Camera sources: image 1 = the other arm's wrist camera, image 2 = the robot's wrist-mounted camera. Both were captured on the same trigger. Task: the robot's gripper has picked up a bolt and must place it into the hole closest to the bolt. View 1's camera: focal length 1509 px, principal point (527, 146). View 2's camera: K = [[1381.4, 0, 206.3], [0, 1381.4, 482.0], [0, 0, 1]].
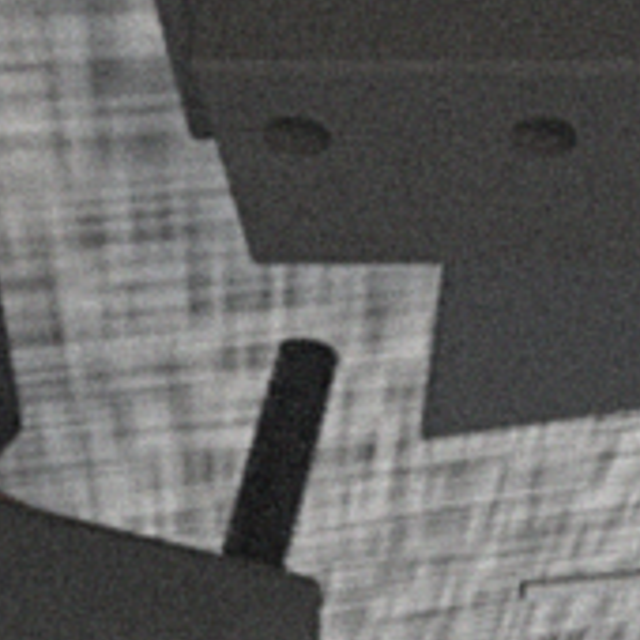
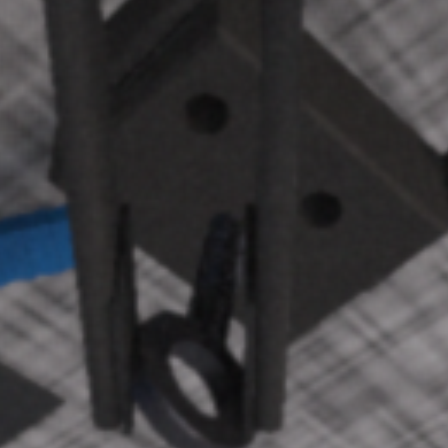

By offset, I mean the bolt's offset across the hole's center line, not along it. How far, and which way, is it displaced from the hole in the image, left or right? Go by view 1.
2.9 mm right
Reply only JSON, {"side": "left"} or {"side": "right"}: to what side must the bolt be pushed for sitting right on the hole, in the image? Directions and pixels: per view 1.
{"side": "left"}
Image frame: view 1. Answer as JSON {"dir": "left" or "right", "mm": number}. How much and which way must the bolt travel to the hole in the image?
{"dir": "left", "mm": 2.9}
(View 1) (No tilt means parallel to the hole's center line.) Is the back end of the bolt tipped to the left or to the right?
left
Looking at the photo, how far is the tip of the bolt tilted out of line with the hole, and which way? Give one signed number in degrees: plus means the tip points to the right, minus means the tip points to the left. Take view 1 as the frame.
9°
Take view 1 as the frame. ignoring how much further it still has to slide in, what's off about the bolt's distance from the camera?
it's too close
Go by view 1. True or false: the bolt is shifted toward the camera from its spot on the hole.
True
